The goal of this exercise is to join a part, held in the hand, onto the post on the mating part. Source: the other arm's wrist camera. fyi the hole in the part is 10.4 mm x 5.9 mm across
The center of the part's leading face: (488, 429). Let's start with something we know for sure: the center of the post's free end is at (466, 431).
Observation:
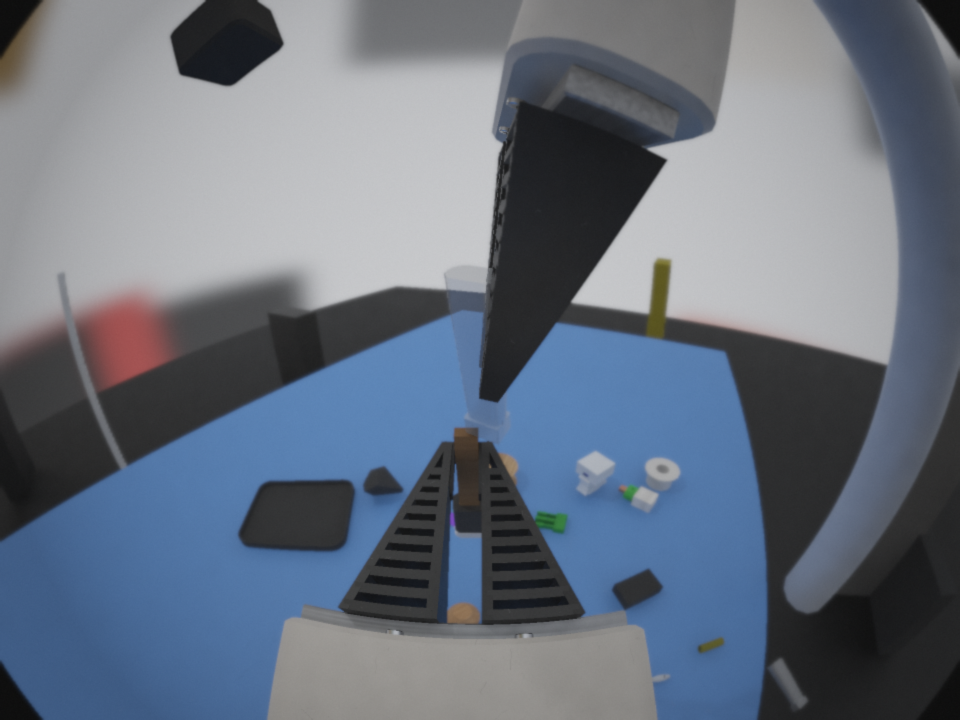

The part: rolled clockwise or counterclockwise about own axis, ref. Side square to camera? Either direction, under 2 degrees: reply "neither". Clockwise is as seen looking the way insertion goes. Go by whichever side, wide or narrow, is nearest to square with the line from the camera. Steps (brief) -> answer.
Across its leading end, its midline runs from (471, 423) to (505, 436)
Square to the camera, that would run from (469, 431) to (507, 428)
So it's rolled about 32° clockwise
Answer: Clockwise
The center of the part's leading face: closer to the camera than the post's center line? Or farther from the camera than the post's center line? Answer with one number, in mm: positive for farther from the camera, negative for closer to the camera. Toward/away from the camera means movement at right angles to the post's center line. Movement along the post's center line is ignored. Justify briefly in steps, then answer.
Leading end at (488, 429), post at (466, 431)
Gap along the axis ≈ 1.3 mm
Pushed straight on, it lands at (488, 432)
Its miss has a component of 0.8 px closer to the camera
Scale that way ≈ 1.72 px/mm
Offset = 0.8 / 1.72 = 0.5 mm
Answer: -0.5
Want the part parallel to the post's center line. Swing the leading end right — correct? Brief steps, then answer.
Leading end at (488, 429)
50 mm back along its center line: (478, 317)
If it were straight, that would be at (488, 309)
The difference has a component of 10.3 px left
At about 3.26 px/mm, that's 10.3 / 3.26 = 3.2 mm
Its rear end leans asin(3.2 / 50) = 4° that way, so its leading end points right
Answer: No
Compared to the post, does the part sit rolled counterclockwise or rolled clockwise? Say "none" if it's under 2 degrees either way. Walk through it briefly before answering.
Across its leading end, its midline runs from (471, 423) to (505, 436)
Matched to the post, that would run from (469, 430) to (507, 428)
So it's rolled about 30° clockwise
Answer: Clockwise
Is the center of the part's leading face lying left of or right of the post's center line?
Right
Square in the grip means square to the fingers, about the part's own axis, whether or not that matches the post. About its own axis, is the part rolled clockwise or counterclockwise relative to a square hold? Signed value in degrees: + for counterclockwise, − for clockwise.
-30
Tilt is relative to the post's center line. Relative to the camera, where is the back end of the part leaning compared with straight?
Toward the camera
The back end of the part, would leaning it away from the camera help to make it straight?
Yes
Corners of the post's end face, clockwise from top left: (454, 427), (478, 427), (478, 436), (453, 436)
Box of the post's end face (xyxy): [453, 427, 478, 436]
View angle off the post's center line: 47 degrees
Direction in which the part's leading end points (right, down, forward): [0.07, 0.80, 0.60]
